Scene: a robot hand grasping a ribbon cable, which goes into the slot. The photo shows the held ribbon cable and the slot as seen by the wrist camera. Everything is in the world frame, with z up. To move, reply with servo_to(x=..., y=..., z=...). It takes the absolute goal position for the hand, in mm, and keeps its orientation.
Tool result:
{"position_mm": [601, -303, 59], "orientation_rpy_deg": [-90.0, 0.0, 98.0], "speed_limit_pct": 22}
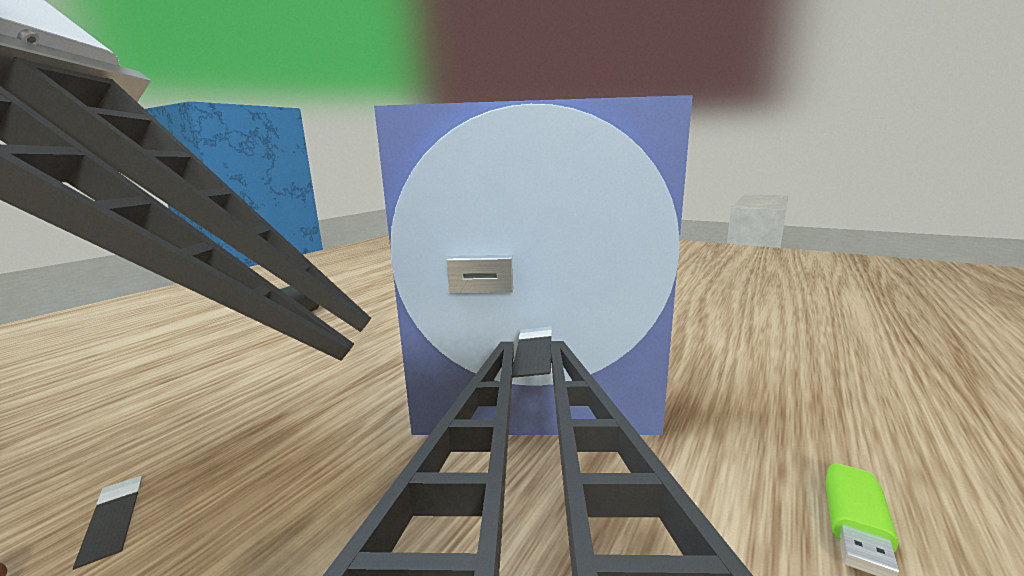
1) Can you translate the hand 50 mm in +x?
servo_to(x=651, y=-303, z=59)
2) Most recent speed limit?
22%
